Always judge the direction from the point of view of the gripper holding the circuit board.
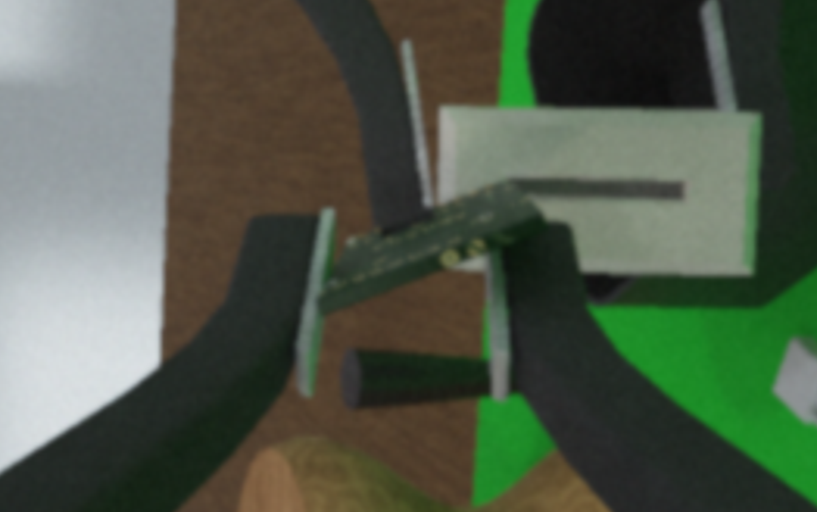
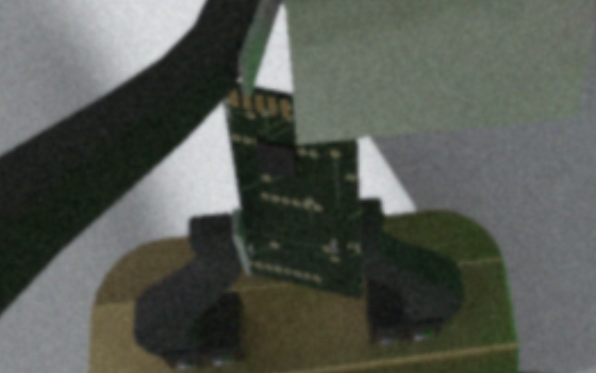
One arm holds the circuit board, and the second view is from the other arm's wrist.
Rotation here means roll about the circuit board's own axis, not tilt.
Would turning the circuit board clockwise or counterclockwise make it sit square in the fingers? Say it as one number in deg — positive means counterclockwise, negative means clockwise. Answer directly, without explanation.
-22

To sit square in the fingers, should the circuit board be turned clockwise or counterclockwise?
Clockwise
